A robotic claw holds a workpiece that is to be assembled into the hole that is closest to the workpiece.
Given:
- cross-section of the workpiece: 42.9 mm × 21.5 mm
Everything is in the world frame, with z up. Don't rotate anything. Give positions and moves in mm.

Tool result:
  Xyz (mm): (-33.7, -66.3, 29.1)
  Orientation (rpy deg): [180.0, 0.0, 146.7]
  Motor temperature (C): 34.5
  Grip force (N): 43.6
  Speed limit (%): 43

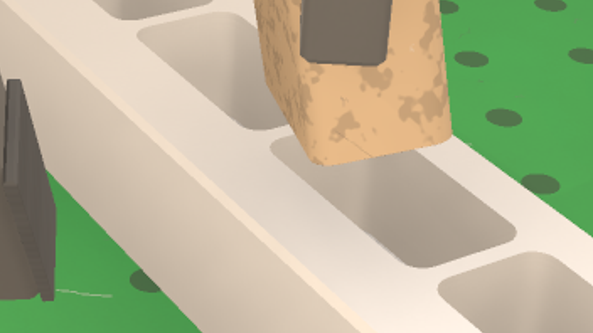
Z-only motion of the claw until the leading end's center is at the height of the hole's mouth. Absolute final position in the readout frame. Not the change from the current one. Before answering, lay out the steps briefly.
Now at (-33.7, -66.3, 29.1)
Move by (0.0, 0.0, -17.3)
x: -33.7 + 0.0 = -33.7
y: -66.3 + 0.0 = -66.3
z: 29.1 - 17.3 = 11.8
So: (-33.7, -66.3, 11.8)
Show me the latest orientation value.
[180.0, 0.0, 146.7]
